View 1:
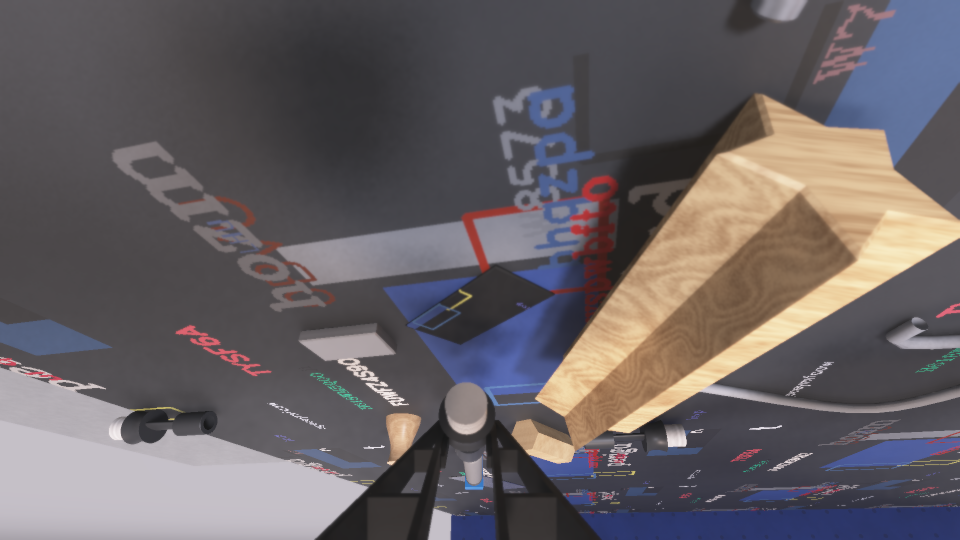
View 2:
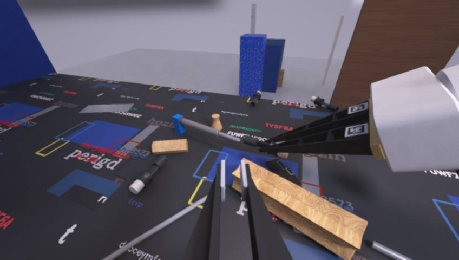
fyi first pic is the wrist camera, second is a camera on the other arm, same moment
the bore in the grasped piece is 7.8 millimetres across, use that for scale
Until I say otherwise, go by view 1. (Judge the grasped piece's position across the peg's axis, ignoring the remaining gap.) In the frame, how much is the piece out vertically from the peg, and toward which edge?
6.9 mm, toward the bottom edge
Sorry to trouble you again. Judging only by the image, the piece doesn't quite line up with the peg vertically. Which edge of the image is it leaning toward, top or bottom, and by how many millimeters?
Bottom, 6.9 mm
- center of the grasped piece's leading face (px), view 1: [469, 446]
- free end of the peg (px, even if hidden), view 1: [471, 434]
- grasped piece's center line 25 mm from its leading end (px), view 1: [468, 431]
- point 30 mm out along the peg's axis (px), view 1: [469, 415]
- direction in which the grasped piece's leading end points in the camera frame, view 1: [0.00, 0.57, 0.83]
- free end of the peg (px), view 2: [240, 141]
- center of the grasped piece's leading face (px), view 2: [245, 139]
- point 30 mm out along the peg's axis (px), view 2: [259, 147]
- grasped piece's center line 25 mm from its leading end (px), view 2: [261, 144]
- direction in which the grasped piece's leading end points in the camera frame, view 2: [-0.85, -0.29, 0.44]
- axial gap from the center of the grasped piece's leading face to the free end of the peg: 8.3 mm
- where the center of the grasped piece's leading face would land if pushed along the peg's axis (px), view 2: [240, 137]
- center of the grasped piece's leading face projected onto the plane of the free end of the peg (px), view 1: [470, 450]
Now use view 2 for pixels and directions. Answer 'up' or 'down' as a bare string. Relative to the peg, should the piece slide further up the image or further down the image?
down
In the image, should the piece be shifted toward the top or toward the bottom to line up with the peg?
Toward the bottom
